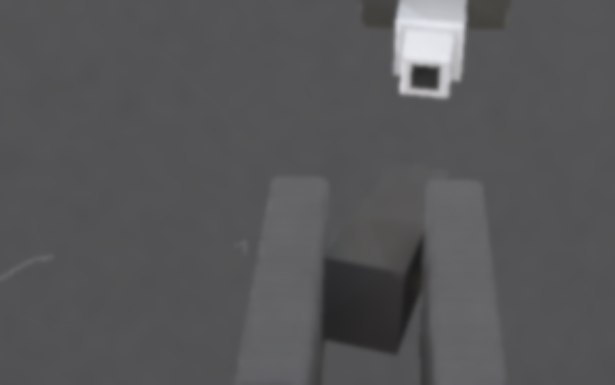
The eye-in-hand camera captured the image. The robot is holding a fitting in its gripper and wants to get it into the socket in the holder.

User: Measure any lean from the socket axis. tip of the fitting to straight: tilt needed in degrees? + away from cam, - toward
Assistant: -19°
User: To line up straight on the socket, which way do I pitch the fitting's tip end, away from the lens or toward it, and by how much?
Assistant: Toward the lens, 19°
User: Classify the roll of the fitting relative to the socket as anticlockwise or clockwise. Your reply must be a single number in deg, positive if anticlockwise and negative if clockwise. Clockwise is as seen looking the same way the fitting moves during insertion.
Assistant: 0
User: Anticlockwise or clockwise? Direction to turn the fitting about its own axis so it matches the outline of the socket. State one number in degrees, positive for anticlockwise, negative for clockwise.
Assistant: 0
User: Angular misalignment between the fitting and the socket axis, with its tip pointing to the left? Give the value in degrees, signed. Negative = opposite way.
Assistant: -9
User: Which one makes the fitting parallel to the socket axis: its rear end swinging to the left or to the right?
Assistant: Right
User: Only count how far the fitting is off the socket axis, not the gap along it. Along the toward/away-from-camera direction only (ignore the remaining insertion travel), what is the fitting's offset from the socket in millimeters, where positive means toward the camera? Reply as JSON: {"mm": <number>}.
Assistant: {"mm": -5}
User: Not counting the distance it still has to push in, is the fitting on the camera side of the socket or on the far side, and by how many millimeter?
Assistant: On the far side, 5 mm.
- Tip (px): (426, 180)
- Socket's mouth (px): (425, 77)
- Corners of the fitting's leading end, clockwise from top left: (414, 163), (442, 168), (439, 196), (411, 191)
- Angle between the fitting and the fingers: 17°
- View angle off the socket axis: 37°
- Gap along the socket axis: 15 mm
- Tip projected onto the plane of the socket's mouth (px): (435, 105)
